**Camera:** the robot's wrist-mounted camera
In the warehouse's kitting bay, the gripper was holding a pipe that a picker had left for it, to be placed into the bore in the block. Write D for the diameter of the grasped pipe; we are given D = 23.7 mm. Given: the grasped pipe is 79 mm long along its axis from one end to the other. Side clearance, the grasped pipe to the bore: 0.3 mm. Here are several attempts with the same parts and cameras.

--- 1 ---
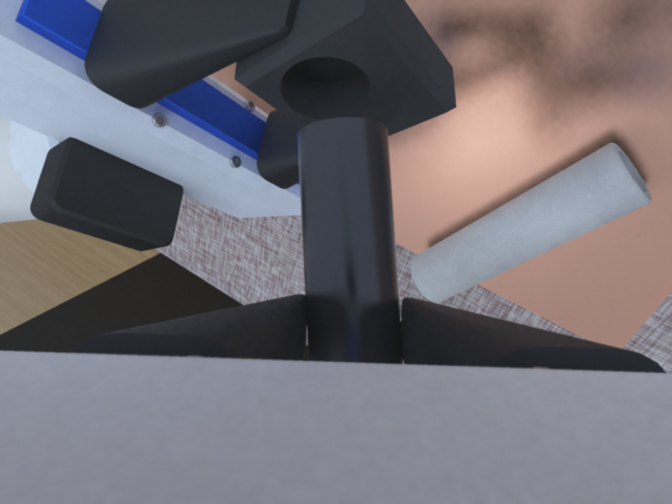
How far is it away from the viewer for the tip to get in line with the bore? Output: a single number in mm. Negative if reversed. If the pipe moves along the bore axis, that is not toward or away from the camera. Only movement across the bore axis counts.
-1.9

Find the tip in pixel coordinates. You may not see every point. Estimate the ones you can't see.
(342, 134)

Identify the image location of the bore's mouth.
(326, 91)

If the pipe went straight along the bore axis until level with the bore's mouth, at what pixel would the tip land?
(342, 96)

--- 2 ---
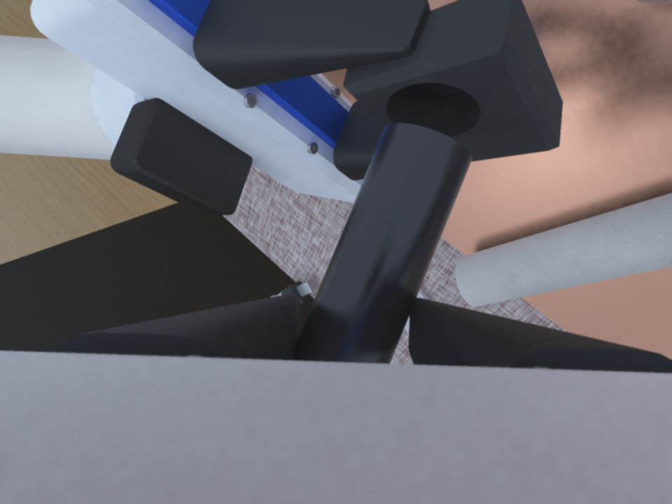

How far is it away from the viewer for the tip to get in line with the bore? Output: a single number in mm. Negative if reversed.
-0.1

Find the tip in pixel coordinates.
(427, 145)

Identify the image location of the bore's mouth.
(432, 112)

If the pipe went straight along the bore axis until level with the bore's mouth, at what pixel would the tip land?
(432, 112)

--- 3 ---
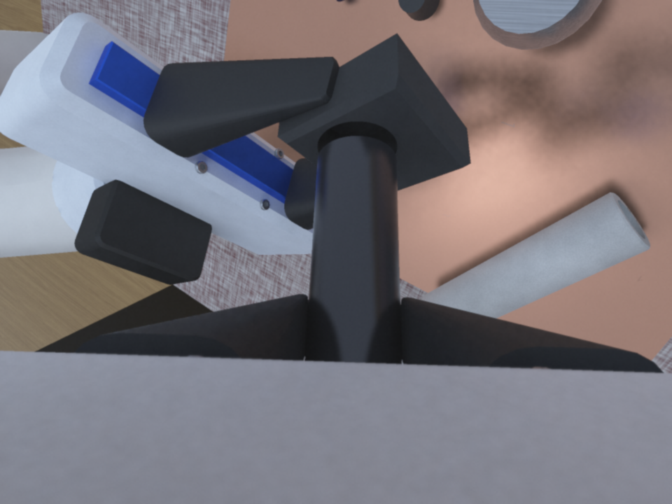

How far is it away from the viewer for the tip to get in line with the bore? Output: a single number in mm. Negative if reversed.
0.0

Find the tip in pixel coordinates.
(356, 161)

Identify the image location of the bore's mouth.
(357, 148)

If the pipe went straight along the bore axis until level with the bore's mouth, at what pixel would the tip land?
(357, 148)

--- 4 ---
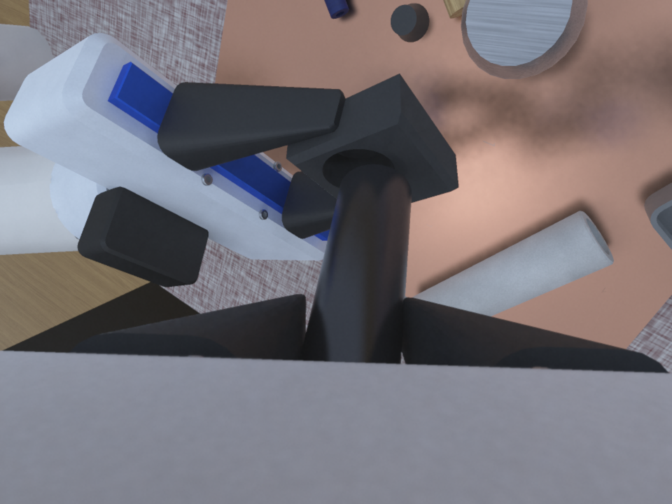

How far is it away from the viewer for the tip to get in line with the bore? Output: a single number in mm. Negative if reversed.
-0.4

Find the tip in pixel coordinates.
(375, 193)

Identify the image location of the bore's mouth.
(358, 171)

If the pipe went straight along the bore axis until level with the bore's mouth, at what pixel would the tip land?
(375, 172)

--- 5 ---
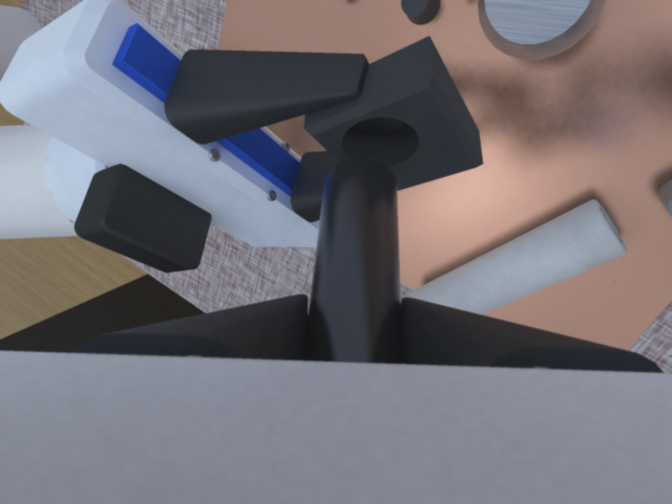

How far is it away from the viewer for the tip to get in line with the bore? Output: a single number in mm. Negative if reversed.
-8.3

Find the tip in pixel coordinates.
(360, 187)

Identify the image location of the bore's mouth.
(380, 144)

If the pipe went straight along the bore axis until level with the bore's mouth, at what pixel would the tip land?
(360, 160)

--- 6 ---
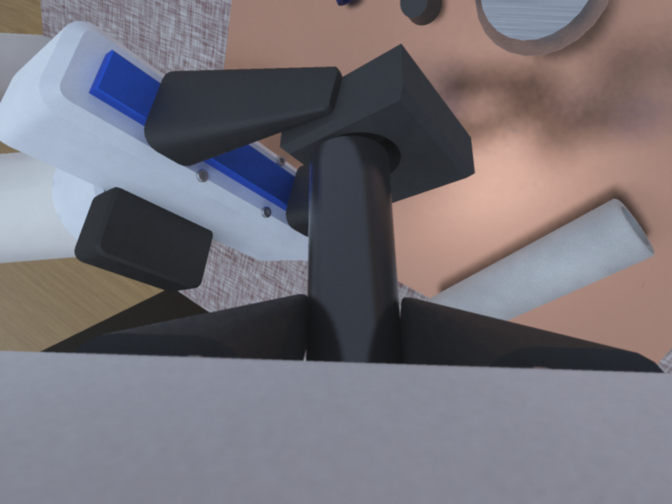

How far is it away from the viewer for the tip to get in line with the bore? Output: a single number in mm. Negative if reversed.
0.2

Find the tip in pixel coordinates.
(349, 161)

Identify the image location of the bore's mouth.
(360, 158)

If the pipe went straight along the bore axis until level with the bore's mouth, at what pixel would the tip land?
(349, 158)

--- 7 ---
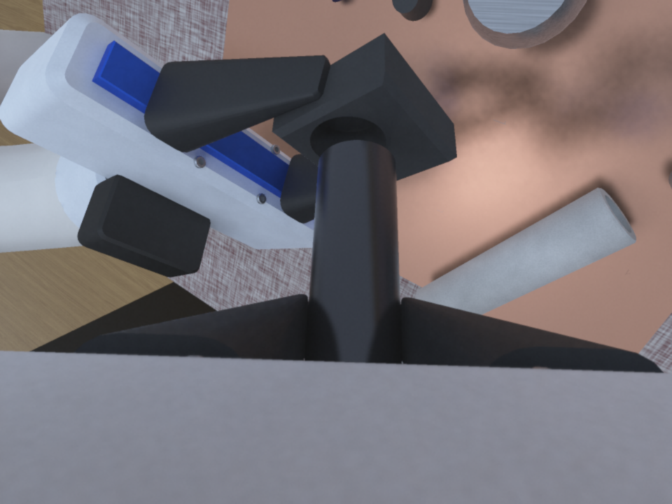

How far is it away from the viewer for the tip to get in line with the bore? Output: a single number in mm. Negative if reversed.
2.0

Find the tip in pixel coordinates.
(356, 166)

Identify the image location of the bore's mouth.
(347, 142)

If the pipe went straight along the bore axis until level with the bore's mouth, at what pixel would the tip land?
(357, 138)

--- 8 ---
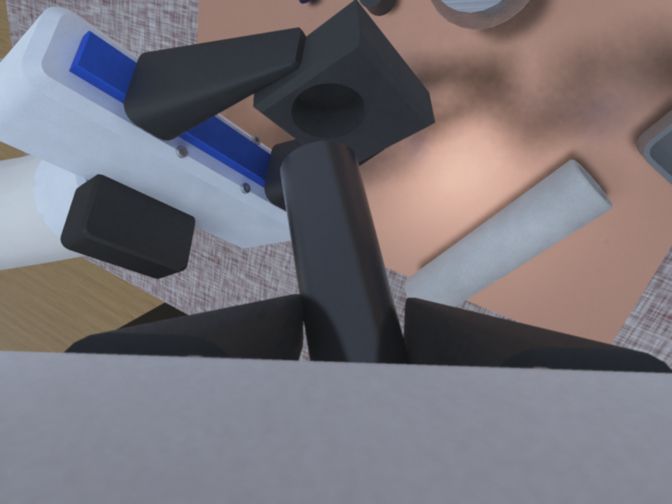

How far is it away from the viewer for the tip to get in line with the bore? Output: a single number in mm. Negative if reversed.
-0.1

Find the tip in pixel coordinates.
(319, 167)

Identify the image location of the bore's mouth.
(328, 112)

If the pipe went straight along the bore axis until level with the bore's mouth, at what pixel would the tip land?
(316, 113)
